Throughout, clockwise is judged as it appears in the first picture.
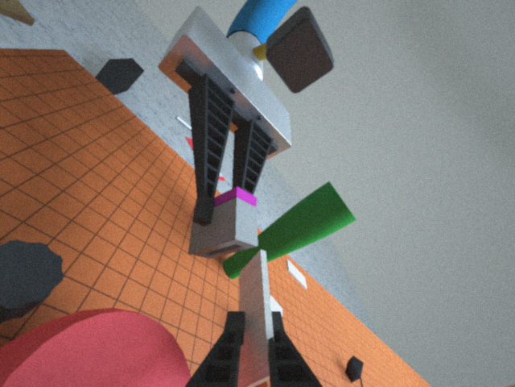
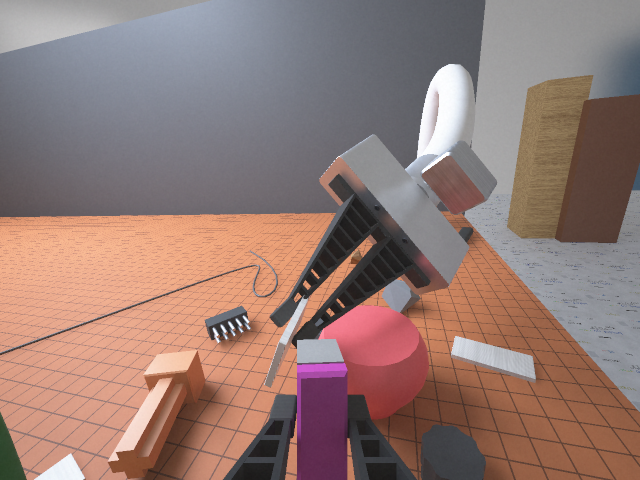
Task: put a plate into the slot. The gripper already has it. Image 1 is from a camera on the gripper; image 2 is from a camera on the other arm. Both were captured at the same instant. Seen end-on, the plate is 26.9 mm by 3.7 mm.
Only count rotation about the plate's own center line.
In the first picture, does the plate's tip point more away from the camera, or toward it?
Away
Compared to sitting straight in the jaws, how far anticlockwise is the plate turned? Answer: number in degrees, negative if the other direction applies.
-29
